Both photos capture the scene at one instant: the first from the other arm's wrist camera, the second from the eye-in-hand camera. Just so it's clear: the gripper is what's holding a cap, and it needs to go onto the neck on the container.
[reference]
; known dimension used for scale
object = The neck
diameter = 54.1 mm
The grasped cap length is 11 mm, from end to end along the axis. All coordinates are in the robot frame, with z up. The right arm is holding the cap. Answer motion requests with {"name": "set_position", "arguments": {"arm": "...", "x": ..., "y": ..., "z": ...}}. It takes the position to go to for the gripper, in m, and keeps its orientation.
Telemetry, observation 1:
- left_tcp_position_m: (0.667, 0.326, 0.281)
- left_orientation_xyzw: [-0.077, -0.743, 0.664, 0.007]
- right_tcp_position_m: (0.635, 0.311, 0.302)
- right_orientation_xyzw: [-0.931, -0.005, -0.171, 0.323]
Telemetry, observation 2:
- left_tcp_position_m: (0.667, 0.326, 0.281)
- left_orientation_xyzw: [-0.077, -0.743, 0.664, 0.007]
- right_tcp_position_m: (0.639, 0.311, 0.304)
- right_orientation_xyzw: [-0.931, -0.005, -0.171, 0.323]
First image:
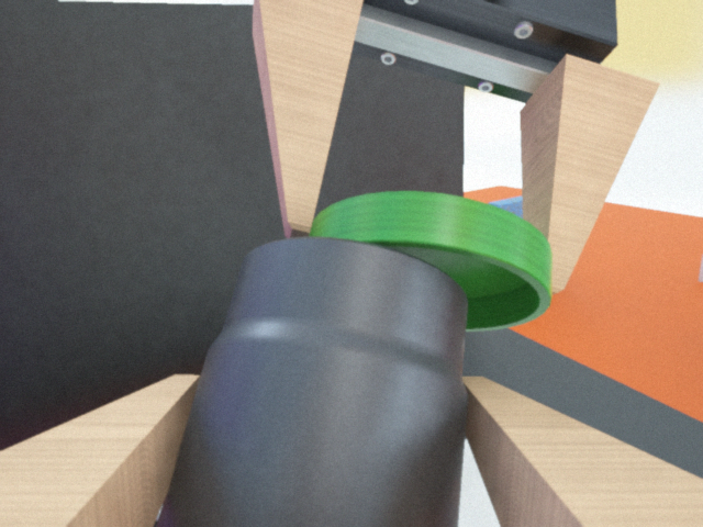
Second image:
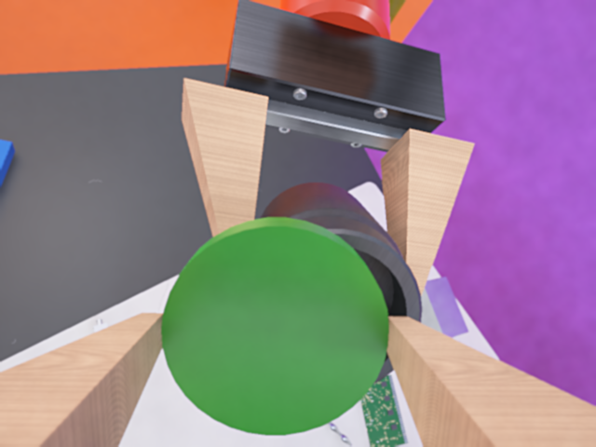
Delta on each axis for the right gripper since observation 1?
(0.004, 0.000, 0.002)
